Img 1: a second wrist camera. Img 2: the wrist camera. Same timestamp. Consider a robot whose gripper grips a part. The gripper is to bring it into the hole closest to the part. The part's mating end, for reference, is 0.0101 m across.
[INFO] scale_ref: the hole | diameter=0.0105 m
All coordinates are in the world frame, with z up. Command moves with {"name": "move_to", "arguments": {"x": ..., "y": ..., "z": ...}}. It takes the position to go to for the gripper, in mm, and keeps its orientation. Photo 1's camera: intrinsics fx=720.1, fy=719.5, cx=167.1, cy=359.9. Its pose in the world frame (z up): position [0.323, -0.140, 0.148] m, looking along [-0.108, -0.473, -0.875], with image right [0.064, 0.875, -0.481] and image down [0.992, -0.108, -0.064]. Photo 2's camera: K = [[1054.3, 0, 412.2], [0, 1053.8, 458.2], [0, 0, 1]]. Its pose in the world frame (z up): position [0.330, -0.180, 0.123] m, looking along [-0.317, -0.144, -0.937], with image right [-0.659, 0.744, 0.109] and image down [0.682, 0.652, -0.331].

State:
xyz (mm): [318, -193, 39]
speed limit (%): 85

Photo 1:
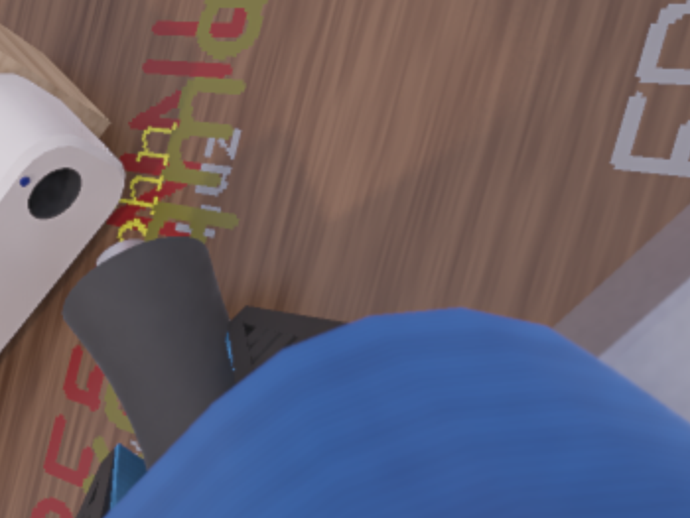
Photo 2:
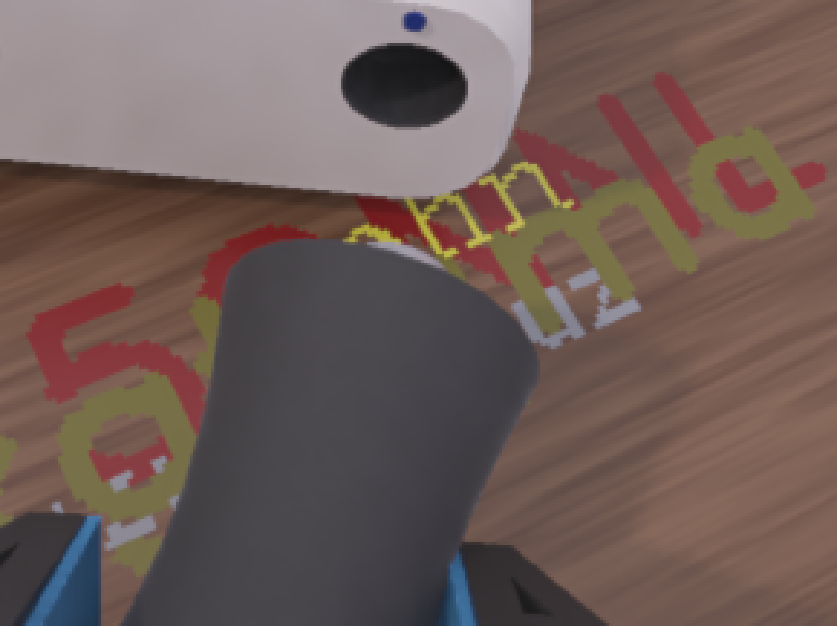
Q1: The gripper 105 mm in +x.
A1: {"name": "move_to", "arguments": {"x": 423, "y": -193, "z": 39}}
